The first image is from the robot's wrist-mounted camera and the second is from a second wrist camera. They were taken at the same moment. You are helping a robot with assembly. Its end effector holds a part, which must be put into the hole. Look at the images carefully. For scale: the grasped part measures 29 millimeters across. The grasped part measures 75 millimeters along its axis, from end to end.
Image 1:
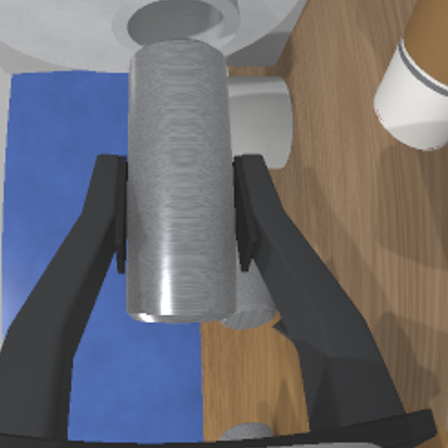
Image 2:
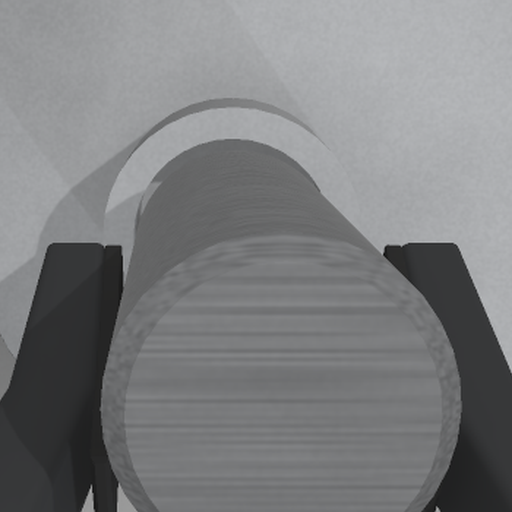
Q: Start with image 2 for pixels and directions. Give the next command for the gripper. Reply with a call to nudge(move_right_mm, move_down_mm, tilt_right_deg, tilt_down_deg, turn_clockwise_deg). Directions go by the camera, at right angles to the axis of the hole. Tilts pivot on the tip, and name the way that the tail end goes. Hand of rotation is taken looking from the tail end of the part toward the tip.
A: nudge(-0.2, 0.6, -2, 2, 0)
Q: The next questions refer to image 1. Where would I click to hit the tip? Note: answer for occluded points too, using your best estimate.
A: [177, 58]
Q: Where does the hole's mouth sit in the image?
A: [176, 27]
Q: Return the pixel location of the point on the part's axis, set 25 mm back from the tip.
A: [179, 136]
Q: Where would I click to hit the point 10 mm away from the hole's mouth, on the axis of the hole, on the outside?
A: [178, 54]
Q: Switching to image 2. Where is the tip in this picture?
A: [235, 248]
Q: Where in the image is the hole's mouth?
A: [232, 237]
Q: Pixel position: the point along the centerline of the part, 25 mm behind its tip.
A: [245, 284]
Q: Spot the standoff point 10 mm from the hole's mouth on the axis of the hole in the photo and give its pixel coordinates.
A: [233, 250]
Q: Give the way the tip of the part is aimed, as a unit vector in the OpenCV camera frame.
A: [0.00, -0.16, 0.99]
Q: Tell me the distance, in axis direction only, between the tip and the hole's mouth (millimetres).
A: 11.2
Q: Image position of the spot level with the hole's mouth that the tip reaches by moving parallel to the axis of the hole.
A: [233, 233]
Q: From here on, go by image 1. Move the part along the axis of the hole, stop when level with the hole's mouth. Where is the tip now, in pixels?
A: [175, 28]
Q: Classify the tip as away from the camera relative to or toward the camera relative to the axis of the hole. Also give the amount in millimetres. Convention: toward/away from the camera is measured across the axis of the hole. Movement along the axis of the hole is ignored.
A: 0.5 mm away
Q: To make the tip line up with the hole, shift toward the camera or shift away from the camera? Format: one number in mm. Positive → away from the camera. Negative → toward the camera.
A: -0.5
